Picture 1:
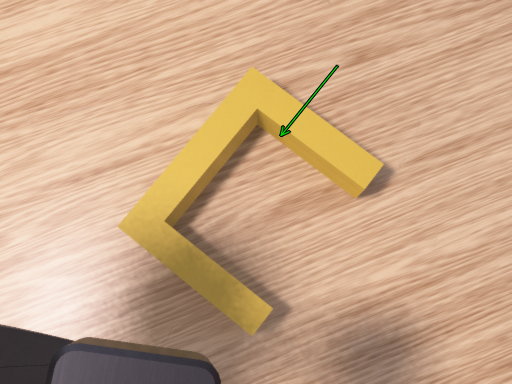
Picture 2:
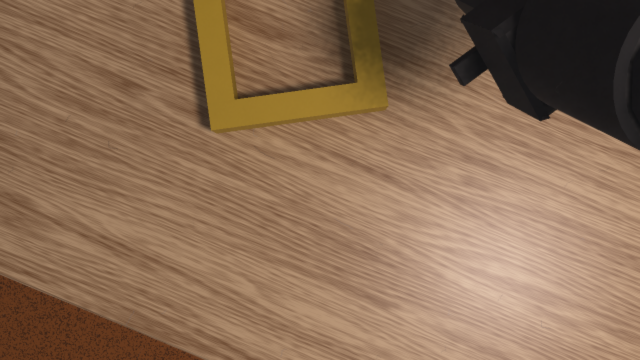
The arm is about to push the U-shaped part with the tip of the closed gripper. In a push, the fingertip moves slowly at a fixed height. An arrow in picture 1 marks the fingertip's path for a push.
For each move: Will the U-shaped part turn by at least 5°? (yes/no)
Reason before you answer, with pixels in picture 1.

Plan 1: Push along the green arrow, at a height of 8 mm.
Center of mass: (236, 187)
Path: (337, 66) to (281, 135)
The line of the push goes through the center of mass.
That leaves almost no lever to turn it.
Answer: no
